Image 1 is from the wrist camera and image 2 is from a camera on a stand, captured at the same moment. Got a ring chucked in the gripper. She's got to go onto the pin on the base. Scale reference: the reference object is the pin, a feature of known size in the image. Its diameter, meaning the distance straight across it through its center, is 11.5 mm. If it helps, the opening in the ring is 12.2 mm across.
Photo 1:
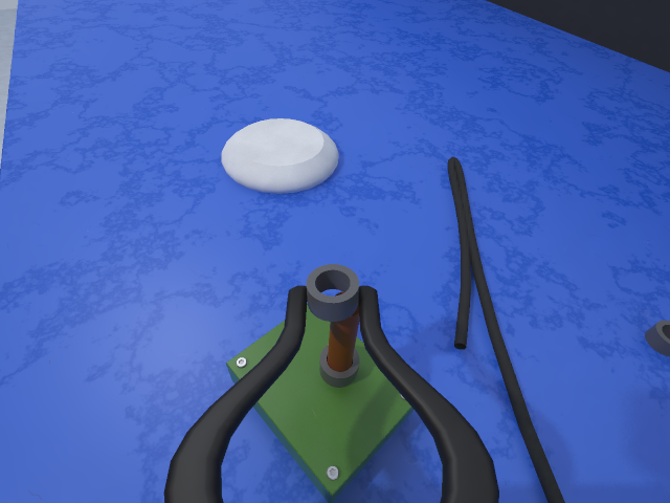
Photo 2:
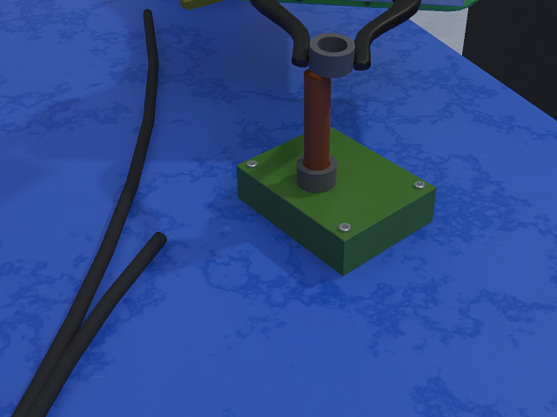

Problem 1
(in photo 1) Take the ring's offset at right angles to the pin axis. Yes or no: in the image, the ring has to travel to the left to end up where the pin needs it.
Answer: No
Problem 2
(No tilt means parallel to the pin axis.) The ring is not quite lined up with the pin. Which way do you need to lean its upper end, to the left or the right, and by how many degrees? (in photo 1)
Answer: To the right, 3.3°
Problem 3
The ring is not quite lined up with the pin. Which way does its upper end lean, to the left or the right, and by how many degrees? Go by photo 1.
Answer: To the left, 3.3°
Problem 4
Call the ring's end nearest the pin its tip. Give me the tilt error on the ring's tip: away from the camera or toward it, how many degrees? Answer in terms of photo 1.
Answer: Toward the camera, 4.9°
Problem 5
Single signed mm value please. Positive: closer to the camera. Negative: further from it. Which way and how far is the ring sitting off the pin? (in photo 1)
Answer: 1.7
